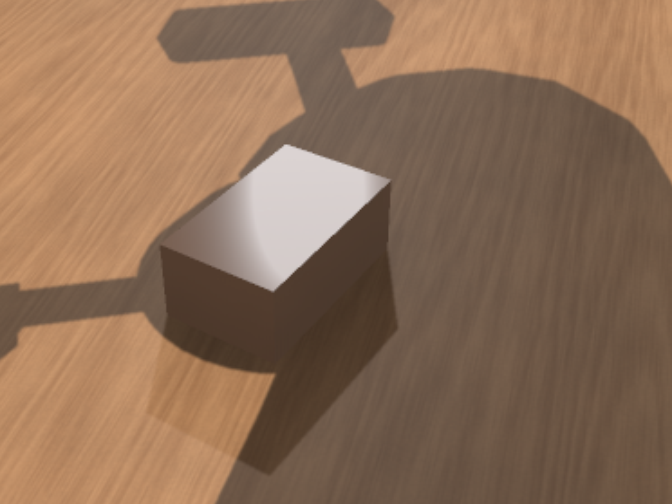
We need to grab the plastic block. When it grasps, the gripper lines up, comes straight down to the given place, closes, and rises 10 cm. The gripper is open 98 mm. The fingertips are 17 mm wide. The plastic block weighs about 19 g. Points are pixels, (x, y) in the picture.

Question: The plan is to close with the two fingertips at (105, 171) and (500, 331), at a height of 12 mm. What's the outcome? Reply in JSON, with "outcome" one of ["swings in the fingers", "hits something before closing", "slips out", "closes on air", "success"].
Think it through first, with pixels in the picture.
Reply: Way in: clear.
The fingers overlap it by 7 mm from their tips.
Width at the pads: 26 mm
Once gripped, the pads press on it head-on.
Weight: about 19 g
Center of mass: (280, 246), 2 mm horizontally from the middle of where it's gripped
The pads can hold that.
Answer: {"outcome": "success"}
